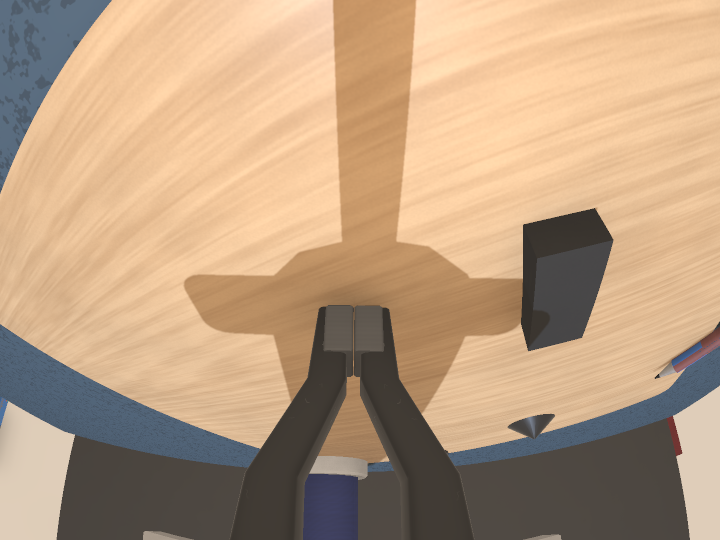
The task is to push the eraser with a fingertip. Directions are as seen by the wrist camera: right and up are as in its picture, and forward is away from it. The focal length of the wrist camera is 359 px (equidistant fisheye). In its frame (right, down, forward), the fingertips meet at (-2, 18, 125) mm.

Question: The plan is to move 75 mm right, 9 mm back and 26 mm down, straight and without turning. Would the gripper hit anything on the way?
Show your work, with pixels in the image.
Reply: Path of the gripper's tip: (353, 321) to (555, 389)
Height above the table: 5 mm to 31 mm
Nothing is in the way.
Answer: No
